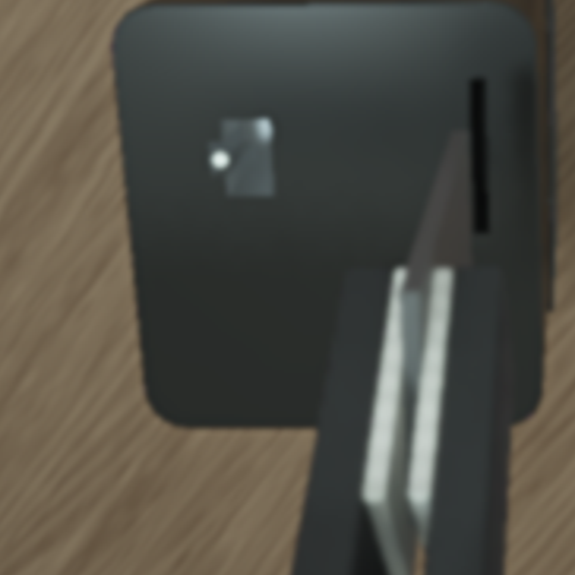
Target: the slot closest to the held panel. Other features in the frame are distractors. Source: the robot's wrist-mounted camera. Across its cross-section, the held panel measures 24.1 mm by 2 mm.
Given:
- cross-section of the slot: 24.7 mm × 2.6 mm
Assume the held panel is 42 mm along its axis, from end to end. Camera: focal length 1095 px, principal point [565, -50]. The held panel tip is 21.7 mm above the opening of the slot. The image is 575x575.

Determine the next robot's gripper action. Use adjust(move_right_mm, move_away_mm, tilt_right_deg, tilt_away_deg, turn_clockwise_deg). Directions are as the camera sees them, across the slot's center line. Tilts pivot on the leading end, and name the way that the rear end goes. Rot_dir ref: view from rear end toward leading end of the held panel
adjust(0.2, 0.1, 0, 0, 0)
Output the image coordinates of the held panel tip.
[462, 218]
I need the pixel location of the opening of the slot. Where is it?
[479, 157]
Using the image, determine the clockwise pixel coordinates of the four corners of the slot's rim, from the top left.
[468, 78], [485, 78], [490, 233], [473, 233]
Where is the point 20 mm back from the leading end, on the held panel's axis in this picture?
[443, 295]
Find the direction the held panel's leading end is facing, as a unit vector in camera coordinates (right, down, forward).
[0.02, -0.19, 0.98]
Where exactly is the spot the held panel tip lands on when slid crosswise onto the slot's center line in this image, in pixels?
[464, 219]
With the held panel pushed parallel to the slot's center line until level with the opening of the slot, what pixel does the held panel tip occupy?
[478, 156]
